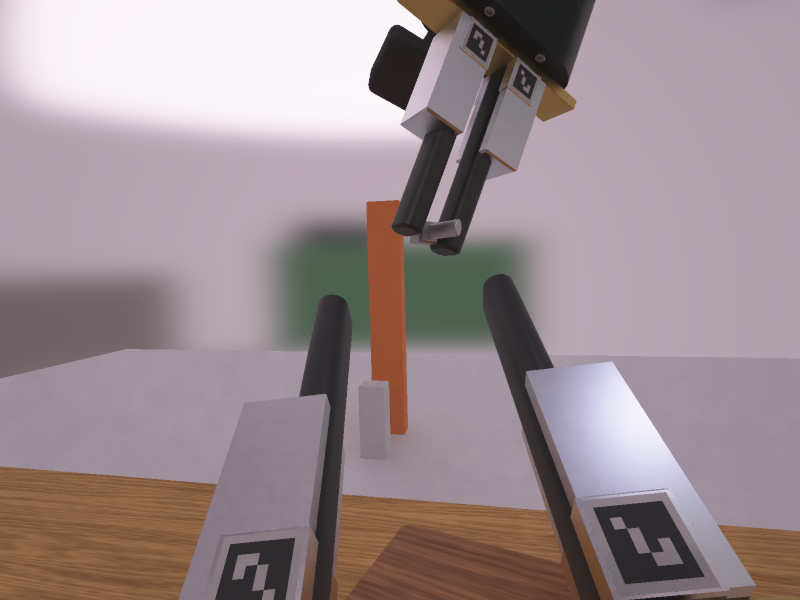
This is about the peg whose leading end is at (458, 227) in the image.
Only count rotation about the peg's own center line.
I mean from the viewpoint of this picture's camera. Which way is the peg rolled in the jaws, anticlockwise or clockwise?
anticlockwise
